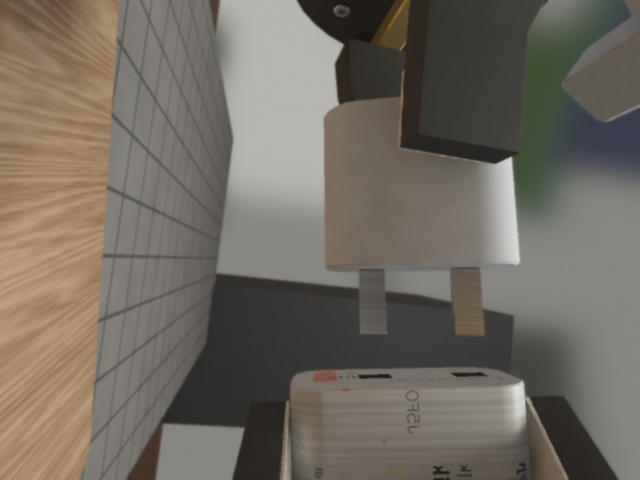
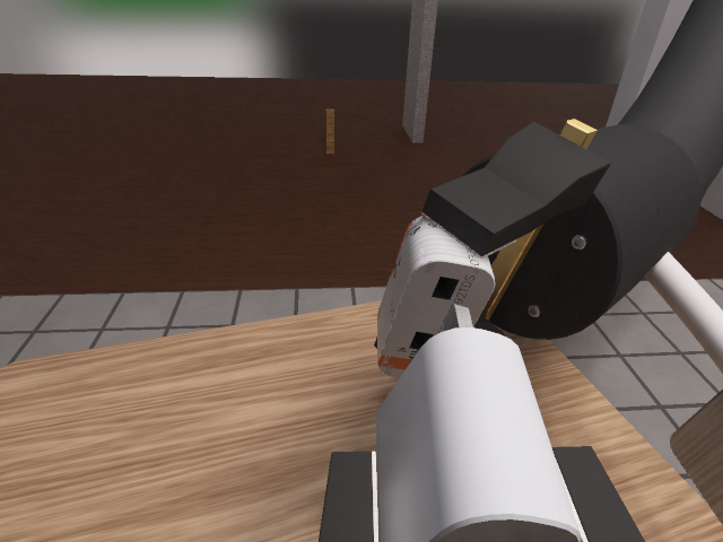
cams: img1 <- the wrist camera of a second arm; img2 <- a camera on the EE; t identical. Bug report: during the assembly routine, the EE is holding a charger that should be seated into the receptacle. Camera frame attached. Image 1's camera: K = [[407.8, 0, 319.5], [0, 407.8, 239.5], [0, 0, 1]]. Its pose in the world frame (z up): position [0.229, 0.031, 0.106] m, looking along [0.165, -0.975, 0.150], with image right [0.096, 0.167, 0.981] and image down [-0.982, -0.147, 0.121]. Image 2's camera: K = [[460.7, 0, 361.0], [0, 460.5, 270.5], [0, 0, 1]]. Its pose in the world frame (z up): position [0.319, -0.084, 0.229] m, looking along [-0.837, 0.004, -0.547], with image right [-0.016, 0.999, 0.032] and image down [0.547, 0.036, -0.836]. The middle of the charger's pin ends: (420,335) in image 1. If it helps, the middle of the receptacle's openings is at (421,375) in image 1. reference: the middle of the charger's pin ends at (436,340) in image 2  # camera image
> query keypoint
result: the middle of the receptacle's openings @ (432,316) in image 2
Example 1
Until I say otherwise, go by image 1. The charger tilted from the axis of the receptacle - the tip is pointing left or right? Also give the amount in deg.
left, 1°
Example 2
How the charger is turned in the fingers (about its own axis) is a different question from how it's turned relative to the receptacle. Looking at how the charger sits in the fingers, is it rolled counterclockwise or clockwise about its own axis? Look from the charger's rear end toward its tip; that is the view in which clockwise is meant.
clockwise
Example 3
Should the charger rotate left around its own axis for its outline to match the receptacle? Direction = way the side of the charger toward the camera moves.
no
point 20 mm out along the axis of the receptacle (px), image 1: (416,289)
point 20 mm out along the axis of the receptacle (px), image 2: (440,373)
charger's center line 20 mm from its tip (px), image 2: (445,403)
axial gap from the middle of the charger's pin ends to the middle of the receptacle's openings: 9.2 mm
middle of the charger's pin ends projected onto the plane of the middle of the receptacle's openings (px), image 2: (432,315)
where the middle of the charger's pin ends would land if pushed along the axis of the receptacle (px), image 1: (422,375)
